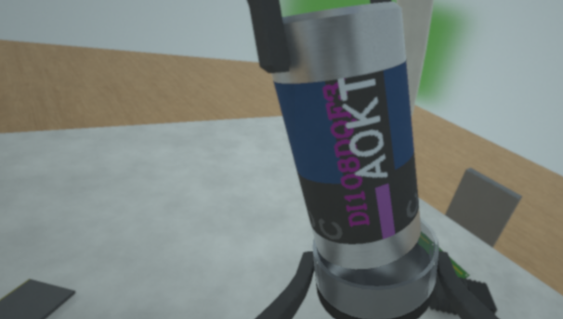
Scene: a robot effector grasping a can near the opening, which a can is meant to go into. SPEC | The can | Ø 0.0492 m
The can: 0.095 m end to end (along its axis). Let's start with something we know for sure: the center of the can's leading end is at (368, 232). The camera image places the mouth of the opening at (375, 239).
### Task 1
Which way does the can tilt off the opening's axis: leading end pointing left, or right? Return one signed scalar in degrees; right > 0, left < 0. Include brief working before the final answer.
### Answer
Leading end at (368, 232)
50 mm back along its center line: (351, 132)
If it were straight, that would be at (368, 131)
The difference has a component of 16.8 px left
At about 2.46 px/mm, that's 16.8 / 2.46 = 6.8 mm
Its rear end leans asin(6.8 / 50) = 8° that way, so its leading end points right
Final answer: +8
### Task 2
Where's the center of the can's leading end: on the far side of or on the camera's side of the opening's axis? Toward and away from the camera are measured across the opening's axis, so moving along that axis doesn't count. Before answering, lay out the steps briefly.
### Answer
Leading end at (368, 232), opening at (375, 239)
Gap along the axis ≈ 5.9 mm
Pushed straight in, it lands at (368, 242)
Its miss has a component of 3.1 px towards the camera
Scale that way ≈ 1.38 px/mm
Offset = 3.1 / 1.38 = 2.2 mm
Final answer: camera's side
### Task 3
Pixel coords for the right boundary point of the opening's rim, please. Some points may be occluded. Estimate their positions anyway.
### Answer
(434, 239)
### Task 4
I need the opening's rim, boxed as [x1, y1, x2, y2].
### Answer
[316, 206, 435, 285]
